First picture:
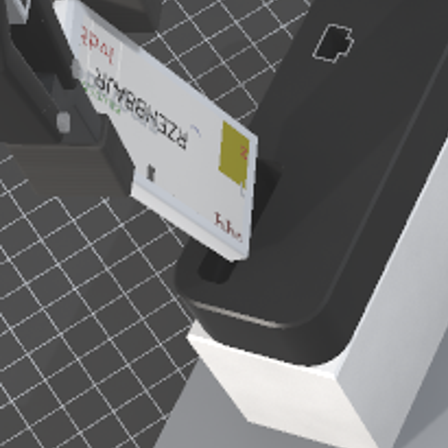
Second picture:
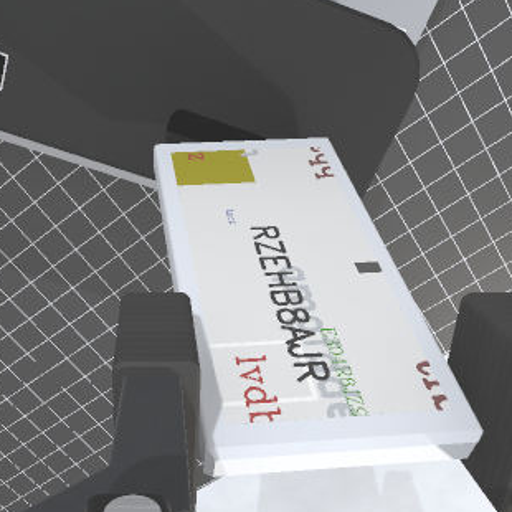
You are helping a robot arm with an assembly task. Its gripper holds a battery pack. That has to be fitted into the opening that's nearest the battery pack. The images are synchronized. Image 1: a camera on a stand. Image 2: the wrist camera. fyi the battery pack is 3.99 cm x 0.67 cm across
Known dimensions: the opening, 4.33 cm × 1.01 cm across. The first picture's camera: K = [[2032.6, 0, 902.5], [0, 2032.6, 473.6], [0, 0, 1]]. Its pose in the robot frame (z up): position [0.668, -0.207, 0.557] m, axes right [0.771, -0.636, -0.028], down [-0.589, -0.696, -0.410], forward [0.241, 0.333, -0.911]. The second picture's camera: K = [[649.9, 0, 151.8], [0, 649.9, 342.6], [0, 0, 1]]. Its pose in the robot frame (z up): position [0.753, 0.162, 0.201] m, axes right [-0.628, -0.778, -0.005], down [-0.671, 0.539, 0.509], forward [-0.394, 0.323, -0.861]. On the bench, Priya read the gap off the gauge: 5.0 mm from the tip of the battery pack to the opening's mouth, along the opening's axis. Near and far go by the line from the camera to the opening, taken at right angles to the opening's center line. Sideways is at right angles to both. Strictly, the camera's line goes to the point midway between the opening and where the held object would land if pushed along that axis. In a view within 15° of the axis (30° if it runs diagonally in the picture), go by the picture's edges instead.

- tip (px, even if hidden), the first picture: (245, 199)
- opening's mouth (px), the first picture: (241, 220)
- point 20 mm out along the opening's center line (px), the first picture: (218, 183)
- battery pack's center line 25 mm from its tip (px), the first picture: (193, 162)
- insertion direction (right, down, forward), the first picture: [0.03, 0.41, 0.91]
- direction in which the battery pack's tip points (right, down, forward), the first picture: [0.30, 0.30, 0.90]
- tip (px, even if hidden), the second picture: (240, 151)
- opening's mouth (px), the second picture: (253, 156)
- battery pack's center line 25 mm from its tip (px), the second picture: (262, 216)
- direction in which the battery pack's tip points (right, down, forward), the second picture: [-0.09, -0.73, 0.68]
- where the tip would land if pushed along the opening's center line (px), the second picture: (237, 145)
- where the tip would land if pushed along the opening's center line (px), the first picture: (251, 208)
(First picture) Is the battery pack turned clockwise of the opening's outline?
No.
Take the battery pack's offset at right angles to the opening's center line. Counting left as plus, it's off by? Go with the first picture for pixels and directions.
-4.2 mm
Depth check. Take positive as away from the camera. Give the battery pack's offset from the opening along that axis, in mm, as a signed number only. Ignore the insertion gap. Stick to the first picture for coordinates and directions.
+1.9
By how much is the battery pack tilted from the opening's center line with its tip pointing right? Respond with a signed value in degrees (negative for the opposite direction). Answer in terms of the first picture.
+16
